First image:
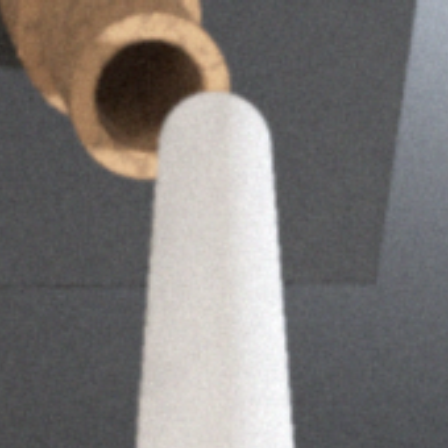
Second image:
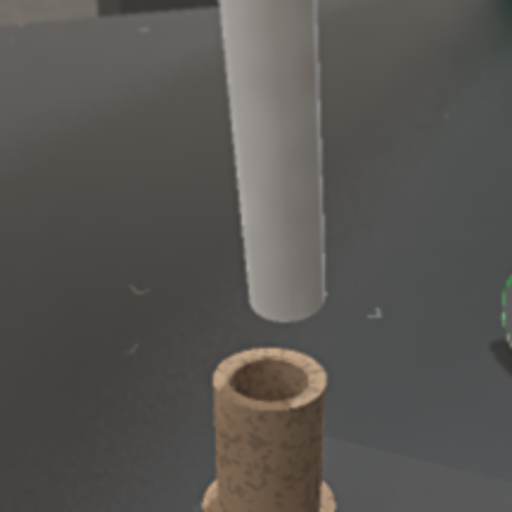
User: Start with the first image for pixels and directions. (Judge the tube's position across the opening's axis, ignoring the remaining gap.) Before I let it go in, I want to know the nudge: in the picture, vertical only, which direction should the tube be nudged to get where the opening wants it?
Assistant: Up

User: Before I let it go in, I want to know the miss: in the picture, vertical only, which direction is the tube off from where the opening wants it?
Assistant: Down

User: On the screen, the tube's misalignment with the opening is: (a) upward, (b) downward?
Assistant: (b) downward

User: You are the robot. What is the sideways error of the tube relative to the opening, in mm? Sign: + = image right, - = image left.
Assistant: +3.5 mm

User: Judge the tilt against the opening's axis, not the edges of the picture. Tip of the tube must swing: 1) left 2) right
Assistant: 1

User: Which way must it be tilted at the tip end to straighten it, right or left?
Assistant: left

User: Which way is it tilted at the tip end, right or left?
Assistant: right
